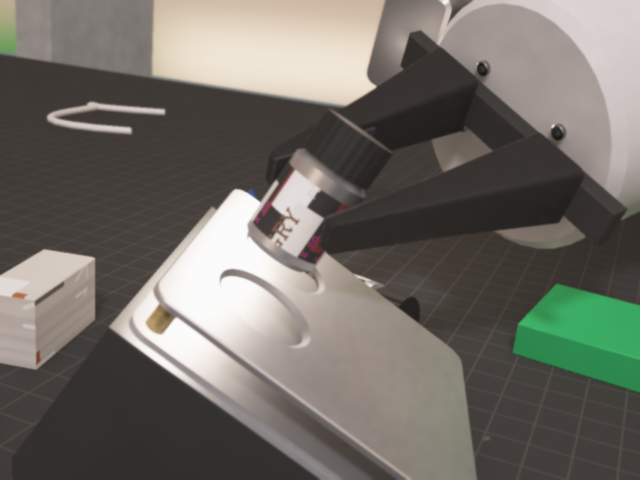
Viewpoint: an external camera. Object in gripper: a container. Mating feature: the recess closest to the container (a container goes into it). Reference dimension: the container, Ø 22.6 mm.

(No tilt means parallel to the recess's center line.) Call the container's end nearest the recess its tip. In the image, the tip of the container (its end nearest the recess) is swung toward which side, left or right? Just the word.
right
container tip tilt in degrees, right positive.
4
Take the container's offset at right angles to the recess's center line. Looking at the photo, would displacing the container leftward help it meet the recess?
No
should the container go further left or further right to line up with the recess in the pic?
further right
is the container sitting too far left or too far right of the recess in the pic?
too far left
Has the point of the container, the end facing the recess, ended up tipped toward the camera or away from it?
Toward the camera
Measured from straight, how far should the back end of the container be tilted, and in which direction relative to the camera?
8°, toward the camera
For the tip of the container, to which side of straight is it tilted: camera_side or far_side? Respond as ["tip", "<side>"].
["tip", "camera_side"]
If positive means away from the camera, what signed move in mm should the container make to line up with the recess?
+6.7 mm
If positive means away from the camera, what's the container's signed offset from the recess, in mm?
-6.7 mm
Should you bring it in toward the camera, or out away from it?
Out away from it
